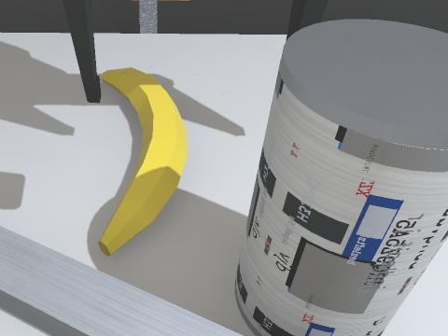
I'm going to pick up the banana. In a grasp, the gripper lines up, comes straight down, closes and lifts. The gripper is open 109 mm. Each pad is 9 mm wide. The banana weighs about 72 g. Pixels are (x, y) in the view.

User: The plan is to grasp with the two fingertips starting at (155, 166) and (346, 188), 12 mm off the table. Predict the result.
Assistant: A finger hits the banana on the way in.
